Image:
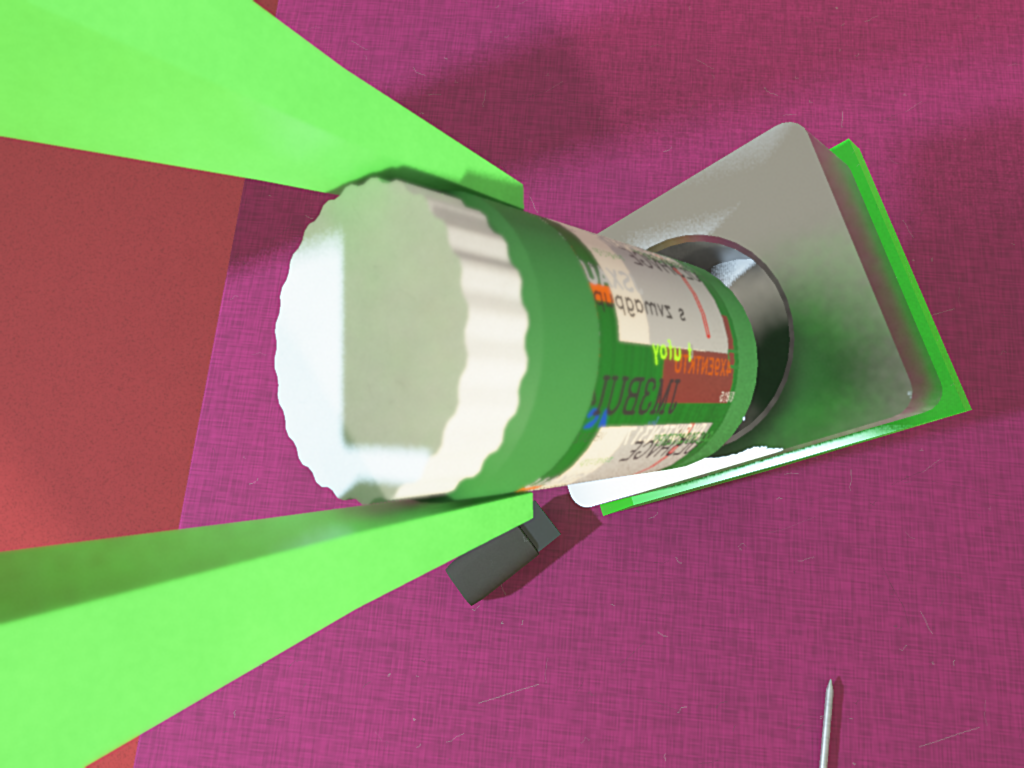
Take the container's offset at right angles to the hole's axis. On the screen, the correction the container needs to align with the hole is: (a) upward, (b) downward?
(a) upward

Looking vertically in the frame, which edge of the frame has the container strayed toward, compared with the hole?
The bottom edge

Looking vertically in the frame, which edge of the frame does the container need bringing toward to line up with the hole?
The top edge
